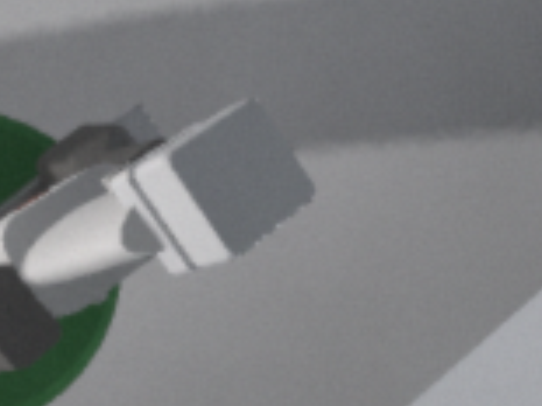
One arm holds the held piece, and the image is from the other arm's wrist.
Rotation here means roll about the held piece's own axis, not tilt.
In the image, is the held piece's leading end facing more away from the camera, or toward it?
Toward

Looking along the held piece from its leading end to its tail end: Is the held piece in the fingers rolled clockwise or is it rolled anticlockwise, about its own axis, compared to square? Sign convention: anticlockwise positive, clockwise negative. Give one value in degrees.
-5

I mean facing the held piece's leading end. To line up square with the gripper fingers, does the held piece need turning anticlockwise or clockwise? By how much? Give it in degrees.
Anticlockwise, 5 degrees
